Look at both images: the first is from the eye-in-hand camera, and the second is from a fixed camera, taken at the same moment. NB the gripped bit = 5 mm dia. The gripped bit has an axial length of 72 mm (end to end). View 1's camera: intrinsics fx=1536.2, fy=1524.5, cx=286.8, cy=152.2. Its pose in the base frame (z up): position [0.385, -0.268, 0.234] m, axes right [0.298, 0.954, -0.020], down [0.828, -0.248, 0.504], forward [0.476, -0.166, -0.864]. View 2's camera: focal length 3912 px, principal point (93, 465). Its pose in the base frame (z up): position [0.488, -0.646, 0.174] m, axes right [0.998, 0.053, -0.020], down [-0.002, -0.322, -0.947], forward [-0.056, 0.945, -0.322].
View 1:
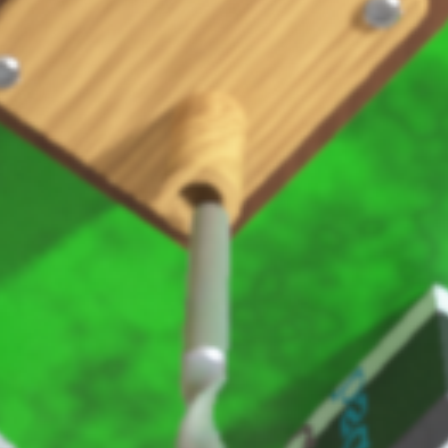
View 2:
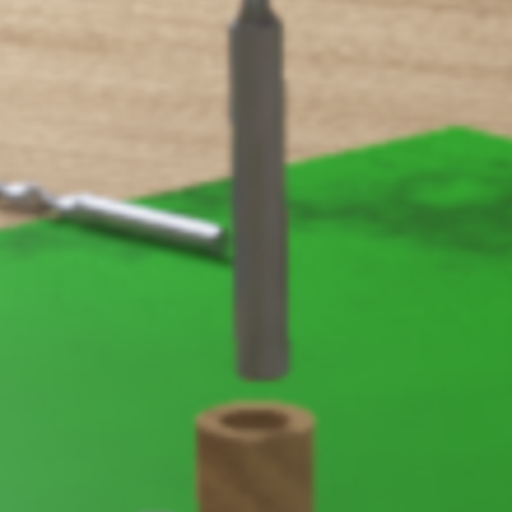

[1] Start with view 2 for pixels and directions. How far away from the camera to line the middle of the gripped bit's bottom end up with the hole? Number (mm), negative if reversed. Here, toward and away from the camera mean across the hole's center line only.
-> -1.4

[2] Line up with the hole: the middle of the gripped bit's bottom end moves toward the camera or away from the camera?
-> toward

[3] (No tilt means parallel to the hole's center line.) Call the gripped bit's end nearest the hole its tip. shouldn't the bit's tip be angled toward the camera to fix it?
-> no

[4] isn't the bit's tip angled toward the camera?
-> yes

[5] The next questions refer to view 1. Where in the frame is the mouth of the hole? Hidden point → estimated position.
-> (199, 201)

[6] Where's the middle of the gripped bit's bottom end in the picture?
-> (210, 218)

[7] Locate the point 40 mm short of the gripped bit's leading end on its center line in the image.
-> (201, 413)

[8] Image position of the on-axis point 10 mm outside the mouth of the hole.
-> (194, 244)

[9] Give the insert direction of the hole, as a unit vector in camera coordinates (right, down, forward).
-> [0.02, -0.50, 0.86]

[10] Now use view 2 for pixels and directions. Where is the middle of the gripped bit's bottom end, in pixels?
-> (262, 376)

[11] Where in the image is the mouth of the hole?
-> (255, 420)

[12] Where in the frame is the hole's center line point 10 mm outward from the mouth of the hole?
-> (254, 312)

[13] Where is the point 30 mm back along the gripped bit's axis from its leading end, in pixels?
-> (255, 44)

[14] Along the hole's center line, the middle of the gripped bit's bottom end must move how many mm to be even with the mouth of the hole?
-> 3.6 mm

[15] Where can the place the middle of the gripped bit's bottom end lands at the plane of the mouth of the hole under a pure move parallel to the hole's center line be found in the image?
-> (262, 415)

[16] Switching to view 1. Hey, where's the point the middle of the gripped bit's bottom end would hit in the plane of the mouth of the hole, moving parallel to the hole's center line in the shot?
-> (212, 203)
